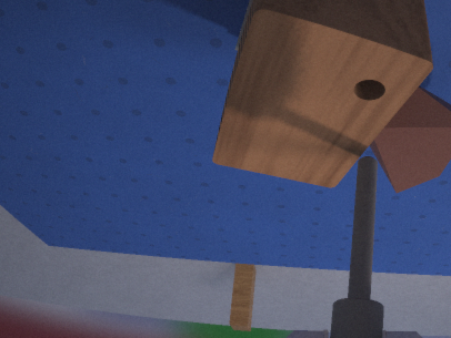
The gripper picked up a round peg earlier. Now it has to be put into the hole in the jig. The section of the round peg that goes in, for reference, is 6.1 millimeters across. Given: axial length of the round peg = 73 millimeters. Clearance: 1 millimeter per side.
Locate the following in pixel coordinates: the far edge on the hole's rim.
(369, 100)
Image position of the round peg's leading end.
(367, 160)
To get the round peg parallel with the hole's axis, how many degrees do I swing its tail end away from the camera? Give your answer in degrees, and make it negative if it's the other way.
1
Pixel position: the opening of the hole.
(369, 90)
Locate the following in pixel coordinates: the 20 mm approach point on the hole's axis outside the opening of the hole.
(369, 154)
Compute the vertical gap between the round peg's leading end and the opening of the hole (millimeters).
2.3 mm
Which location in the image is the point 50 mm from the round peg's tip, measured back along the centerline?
(357, 319)
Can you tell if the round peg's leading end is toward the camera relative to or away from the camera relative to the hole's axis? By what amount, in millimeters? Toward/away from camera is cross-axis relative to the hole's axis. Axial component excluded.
Away, 30.2 mm
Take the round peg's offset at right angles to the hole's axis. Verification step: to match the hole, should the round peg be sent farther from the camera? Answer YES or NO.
NO
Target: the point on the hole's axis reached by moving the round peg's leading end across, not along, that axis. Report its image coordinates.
(369, 96)
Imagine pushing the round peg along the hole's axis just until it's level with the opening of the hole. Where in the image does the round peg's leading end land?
(367, 153)
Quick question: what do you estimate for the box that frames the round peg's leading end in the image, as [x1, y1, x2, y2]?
[361, 156, 374, 163]
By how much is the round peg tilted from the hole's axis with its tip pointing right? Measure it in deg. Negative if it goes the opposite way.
3
